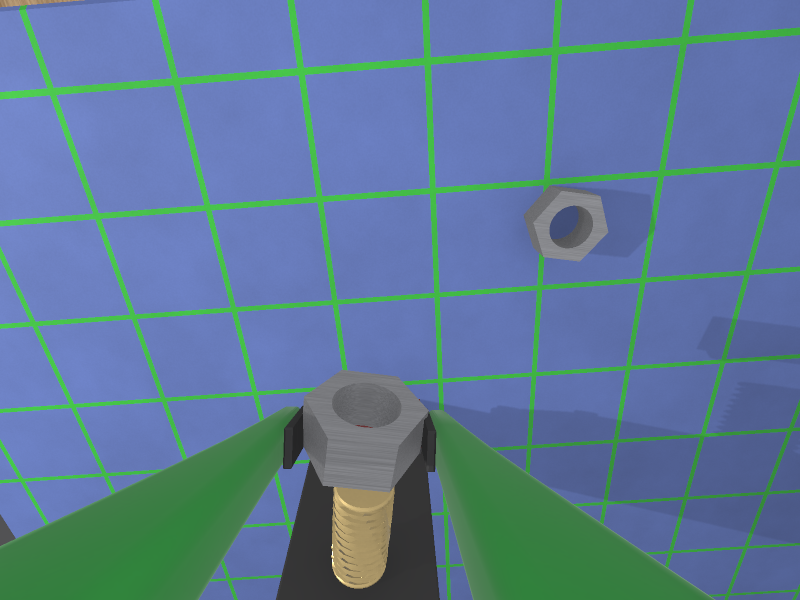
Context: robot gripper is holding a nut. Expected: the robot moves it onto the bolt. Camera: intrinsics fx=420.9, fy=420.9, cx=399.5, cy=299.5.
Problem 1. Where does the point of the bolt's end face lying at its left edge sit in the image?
[336, 482]

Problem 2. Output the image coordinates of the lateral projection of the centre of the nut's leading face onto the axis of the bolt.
[366, 451]

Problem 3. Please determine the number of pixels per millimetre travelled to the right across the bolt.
3.1

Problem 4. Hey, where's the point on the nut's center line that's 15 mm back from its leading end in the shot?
[366, 409]

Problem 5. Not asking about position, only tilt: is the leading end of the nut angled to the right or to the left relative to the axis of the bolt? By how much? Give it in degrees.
Left, 4.0°

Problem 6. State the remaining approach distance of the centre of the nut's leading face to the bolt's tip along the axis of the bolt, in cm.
1.33 cm

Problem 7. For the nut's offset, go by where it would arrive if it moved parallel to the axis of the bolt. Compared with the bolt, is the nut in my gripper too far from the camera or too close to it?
It's too far from the camera.

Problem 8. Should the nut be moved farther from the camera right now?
No

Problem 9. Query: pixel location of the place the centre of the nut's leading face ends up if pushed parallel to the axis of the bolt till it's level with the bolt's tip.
[358, 479]

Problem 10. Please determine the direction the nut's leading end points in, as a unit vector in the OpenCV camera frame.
[-0.15, 0.91, 0.40]

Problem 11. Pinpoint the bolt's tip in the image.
[364, 483]

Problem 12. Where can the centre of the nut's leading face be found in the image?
[360, 447]
